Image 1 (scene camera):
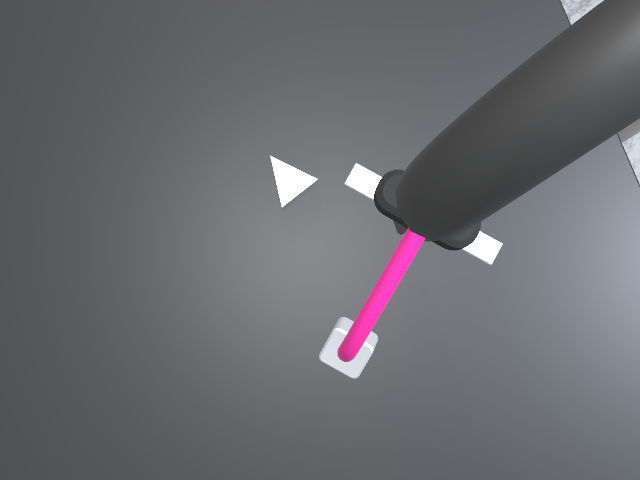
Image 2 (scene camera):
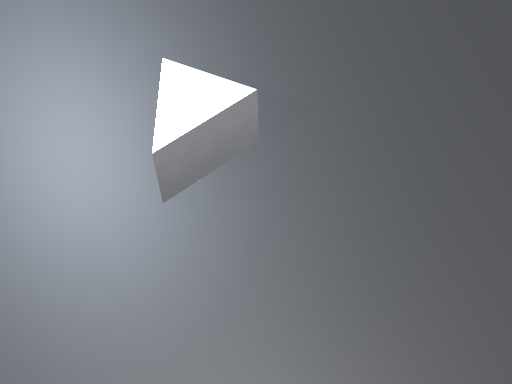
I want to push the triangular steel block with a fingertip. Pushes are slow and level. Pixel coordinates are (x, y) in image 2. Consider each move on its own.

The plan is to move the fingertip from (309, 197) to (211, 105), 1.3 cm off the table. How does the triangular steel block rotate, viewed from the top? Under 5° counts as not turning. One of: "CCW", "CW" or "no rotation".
CCW

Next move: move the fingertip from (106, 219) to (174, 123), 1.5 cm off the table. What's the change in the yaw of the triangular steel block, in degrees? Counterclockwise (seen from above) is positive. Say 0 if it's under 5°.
0

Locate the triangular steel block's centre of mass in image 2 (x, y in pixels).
(194, 125)

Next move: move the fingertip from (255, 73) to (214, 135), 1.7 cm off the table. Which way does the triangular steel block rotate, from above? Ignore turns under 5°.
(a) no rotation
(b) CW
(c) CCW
b

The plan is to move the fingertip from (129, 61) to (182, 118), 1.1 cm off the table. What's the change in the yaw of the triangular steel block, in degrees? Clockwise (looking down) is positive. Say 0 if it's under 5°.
19

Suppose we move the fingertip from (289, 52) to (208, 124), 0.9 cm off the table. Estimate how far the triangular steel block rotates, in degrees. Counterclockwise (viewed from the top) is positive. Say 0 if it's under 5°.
0
